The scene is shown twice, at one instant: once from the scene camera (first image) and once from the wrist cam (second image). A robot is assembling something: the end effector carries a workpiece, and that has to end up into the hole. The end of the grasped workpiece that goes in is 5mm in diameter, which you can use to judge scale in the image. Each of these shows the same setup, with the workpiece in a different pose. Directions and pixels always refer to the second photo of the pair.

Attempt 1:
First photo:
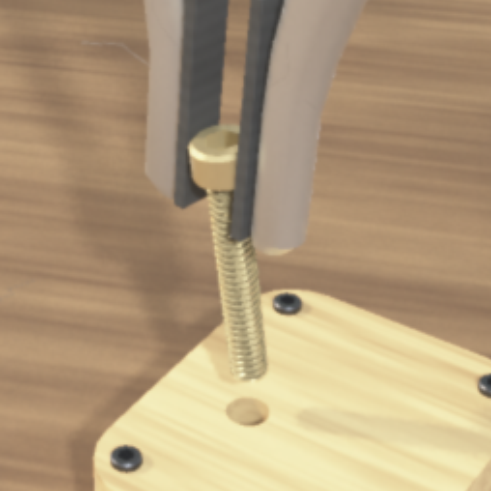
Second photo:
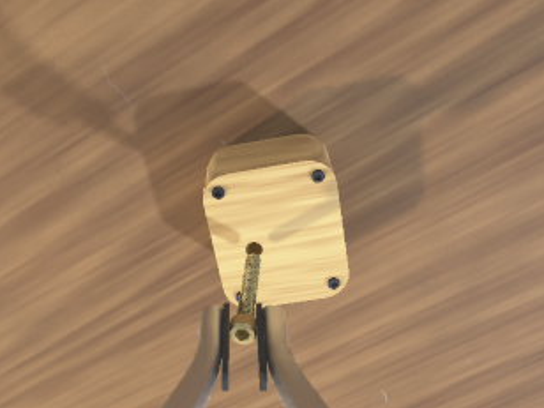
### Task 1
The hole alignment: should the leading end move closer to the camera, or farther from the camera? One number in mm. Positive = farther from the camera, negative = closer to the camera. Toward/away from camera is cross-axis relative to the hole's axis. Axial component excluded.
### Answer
0
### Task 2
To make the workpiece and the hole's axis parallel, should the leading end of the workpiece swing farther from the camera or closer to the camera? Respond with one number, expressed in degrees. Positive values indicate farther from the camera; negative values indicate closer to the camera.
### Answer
6
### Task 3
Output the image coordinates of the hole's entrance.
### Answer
[254, 249]
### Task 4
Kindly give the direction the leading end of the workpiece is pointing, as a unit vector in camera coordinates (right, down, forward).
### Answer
[0.11, -0.52, 0.85]
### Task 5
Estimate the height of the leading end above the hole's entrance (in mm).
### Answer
7 mm

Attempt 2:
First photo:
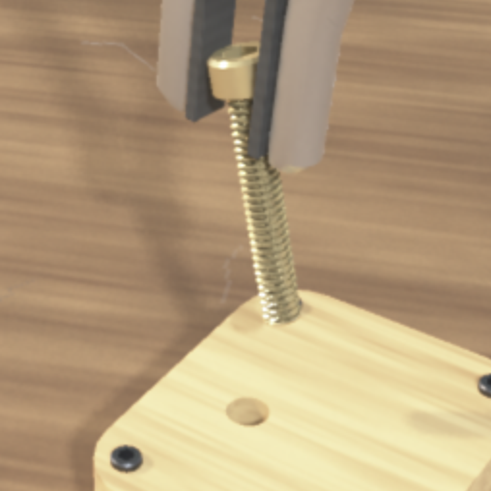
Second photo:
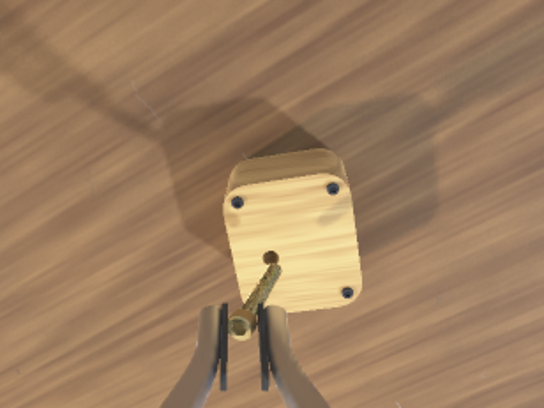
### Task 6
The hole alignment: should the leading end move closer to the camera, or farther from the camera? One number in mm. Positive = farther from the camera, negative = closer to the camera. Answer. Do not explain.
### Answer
4
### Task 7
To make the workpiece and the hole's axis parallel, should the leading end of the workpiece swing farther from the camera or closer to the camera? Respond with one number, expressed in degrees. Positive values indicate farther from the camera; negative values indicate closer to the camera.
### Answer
0
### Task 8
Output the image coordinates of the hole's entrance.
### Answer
[270, 258]
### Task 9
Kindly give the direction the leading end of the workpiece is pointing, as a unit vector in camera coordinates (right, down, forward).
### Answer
[0.33, -0.38, 0.86]
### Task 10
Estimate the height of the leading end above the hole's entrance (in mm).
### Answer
14 mm

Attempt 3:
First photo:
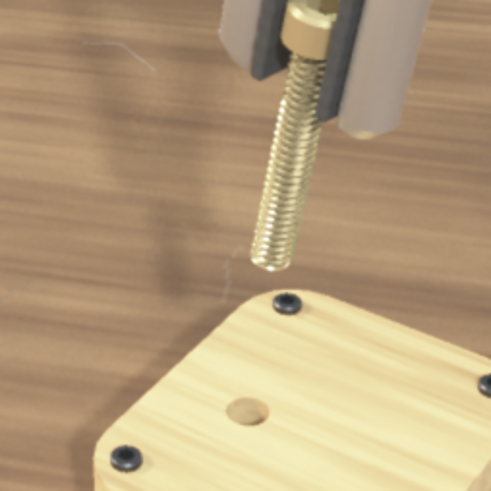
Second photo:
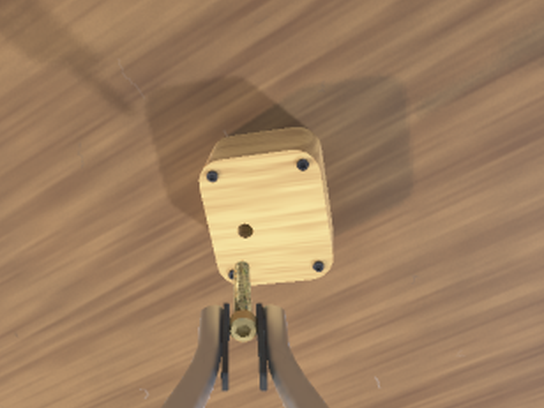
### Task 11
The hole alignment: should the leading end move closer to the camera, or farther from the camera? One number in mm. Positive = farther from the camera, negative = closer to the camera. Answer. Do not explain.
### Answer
1
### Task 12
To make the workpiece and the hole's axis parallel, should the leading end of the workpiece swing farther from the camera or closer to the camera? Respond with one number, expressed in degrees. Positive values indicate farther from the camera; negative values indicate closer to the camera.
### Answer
-3
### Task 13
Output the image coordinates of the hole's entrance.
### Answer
[245, 231]
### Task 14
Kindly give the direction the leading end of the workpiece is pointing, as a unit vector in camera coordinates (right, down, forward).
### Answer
[0.00, -0.41, 0.91]
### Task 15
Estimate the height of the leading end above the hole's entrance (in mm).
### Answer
26 mm

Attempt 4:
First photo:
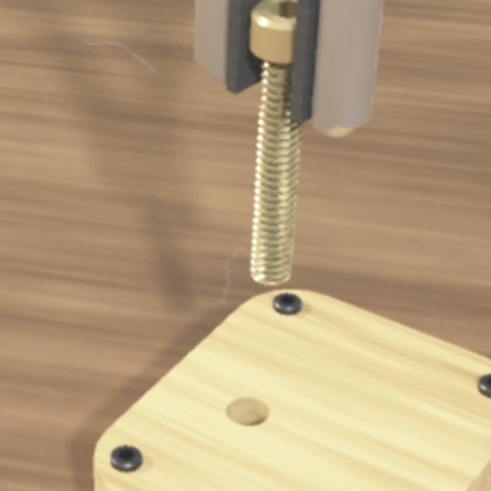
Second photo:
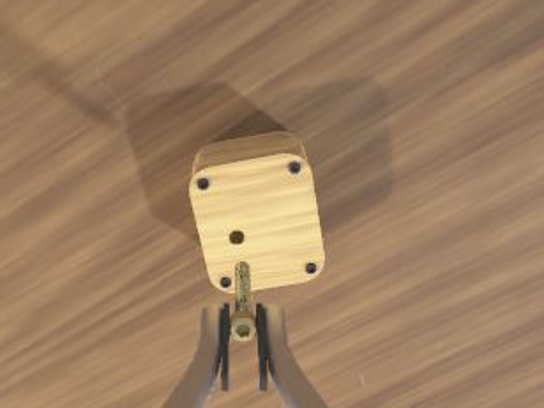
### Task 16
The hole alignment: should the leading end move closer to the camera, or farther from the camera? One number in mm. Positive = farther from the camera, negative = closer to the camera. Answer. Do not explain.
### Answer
1
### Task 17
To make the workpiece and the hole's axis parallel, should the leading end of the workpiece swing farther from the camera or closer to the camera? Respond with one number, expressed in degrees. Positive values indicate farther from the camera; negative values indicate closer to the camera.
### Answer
0
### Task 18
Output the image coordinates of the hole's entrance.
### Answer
[236, 237]
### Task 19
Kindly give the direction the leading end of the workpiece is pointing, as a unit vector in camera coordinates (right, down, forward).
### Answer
[0.01, -0.40, 0.92]
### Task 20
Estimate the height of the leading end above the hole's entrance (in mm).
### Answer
23 mm
